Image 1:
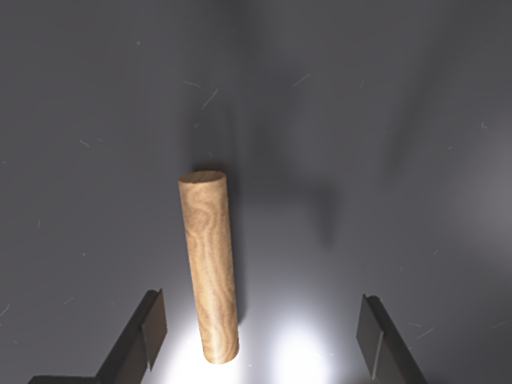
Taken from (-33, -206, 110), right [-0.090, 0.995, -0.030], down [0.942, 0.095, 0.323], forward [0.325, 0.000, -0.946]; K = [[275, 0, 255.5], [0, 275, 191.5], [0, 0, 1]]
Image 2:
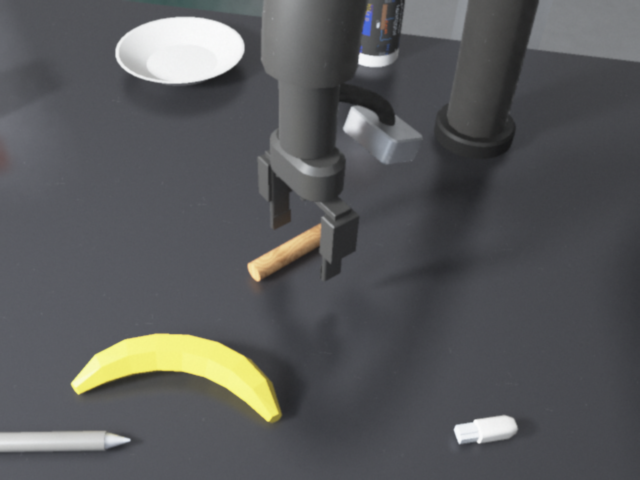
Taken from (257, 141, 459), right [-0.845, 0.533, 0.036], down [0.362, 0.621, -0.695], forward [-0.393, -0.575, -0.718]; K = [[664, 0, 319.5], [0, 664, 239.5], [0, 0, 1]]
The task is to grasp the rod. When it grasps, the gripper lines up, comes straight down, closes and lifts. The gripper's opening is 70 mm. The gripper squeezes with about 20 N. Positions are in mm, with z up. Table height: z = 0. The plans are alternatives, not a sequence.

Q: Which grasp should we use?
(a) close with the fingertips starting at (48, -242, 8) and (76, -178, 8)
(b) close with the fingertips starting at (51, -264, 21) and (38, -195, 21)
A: (a)
